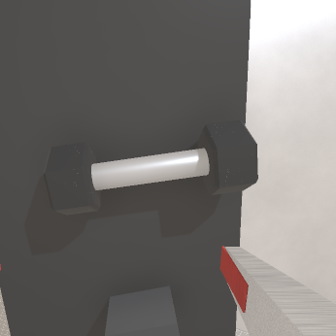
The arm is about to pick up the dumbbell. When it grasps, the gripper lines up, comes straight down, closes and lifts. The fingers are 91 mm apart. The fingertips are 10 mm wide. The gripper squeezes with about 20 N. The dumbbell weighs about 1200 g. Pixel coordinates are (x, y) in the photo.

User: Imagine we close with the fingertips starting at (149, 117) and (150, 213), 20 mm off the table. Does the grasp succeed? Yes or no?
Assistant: Yes
